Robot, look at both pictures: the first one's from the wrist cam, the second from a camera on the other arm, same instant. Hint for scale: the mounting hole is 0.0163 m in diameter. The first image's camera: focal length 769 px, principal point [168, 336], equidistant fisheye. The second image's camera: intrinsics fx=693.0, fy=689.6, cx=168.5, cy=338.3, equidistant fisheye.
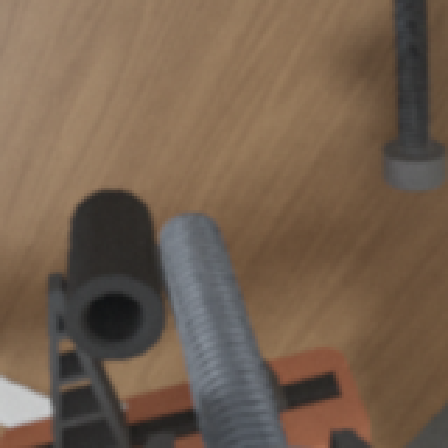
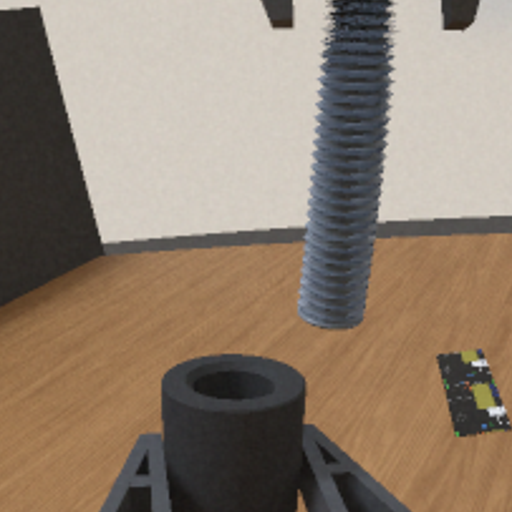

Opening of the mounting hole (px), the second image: [233, 379]
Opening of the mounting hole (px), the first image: [115, 320]

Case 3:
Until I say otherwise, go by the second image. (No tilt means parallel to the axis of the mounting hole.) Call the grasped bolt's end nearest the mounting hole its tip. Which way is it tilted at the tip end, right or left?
left
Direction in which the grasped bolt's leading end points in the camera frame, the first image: [-0.14, -0.68, 0.72]
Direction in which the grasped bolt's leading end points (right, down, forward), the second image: [-0.02, 0.87, 0.48]

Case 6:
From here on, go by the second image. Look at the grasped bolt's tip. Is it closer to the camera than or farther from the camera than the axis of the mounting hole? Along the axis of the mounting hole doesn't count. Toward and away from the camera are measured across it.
Farther

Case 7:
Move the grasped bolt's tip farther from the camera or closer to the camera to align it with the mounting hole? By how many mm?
Closer, 27.7 mm

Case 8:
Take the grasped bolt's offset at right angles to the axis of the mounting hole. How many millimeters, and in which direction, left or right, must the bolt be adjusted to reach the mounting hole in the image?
19.8 mm, left

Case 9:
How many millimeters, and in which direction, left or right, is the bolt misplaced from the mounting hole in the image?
19.8 mm, right
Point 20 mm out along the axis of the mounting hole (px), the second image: [235, 280]
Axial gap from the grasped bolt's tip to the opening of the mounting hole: 5.2 mm
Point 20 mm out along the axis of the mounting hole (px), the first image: [116, 363]
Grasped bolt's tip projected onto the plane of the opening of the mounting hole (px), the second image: [328, 336]
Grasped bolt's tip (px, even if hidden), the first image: [189, 236]
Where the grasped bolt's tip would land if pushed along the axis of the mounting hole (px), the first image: [187, 227]
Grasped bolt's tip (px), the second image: [330, 315]

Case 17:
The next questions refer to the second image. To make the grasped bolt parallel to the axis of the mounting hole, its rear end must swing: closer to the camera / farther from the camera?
Farther

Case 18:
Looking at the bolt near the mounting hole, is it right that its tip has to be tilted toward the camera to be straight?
Yes
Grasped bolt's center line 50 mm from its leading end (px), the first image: [228, 379]
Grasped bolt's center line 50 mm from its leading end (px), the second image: [354, 98]
